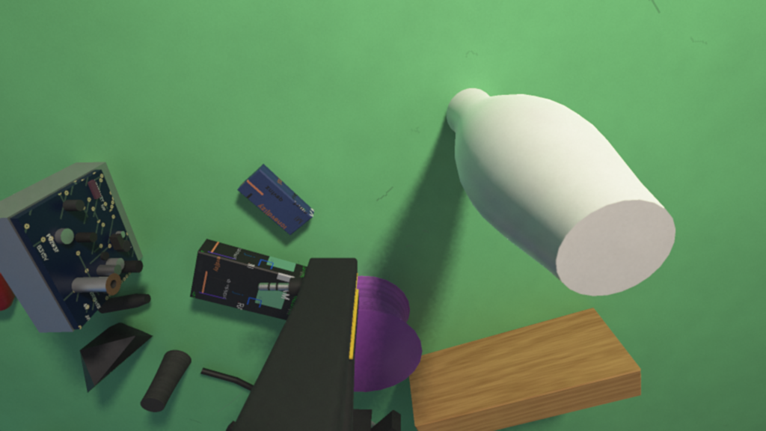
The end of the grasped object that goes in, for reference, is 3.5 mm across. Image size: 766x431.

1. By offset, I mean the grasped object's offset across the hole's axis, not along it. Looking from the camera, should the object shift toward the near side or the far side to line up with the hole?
Near side
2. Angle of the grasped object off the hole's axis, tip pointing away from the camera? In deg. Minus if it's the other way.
1
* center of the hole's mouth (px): (113,284)
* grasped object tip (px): (259,286)
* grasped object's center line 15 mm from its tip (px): (293,286)
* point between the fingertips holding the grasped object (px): (335,281)
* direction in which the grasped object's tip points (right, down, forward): [-1.00, 0.00, 0.00]
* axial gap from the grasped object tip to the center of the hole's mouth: 61.5 mm
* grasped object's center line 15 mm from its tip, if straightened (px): (293,285)
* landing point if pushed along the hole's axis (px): (118,290)
